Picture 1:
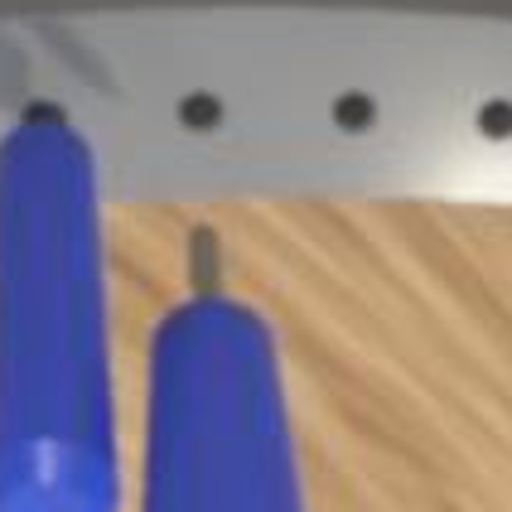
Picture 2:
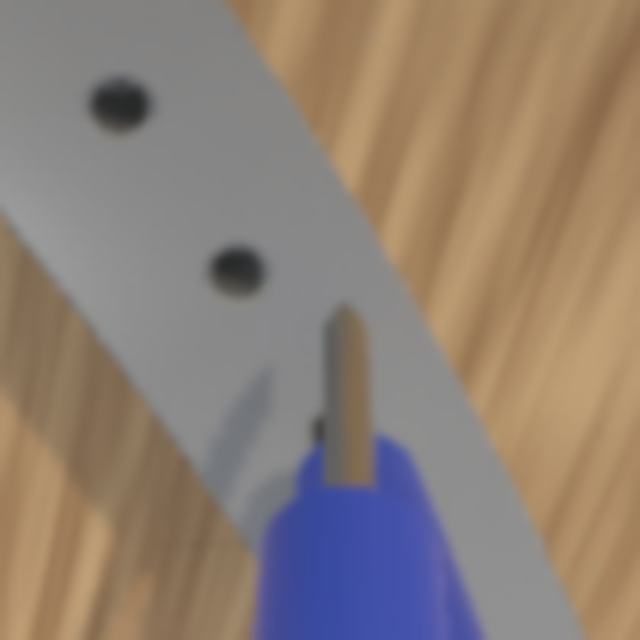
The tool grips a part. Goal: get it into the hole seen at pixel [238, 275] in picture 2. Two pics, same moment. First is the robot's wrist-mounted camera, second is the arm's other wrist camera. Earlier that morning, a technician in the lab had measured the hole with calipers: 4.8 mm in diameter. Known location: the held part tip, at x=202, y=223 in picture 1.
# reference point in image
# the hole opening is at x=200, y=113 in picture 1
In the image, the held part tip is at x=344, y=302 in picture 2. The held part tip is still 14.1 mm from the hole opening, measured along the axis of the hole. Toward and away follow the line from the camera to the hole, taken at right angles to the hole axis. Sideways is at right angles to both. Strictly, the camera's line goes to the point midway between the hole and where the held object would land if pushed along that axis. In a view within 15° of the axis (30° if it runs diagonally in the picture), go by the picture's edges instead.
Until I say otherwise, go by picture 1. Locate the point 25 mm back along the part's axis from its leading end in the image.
x=209, y=315

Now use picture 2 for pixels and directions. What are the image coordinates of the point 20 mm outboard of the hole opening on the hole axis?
x=260, y=353

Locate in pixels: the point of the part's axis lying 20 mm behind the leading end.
x=348, y=438

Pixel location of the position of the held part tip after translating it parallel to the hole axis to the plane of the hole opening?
x=320, y=252

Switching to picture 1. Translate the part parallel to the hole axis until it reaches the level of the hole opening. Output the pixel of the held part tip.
x=188, y=166

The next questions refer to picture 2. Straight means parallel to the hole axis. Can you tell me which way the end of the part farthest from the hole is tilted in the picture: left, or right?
Left

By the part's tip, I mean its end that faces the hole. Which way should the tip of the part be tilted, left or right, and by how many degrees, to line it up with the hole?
Left, 9 degrees

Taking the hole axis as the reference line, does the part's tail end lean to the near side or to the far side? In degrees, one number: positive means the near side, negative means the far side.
-7

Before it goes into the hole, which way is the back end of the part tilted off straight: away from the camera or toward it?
The back end is tilted 7° away from the camera.

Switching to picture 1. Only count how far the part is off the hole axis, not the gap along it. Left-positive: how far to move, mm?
-3.0 mm
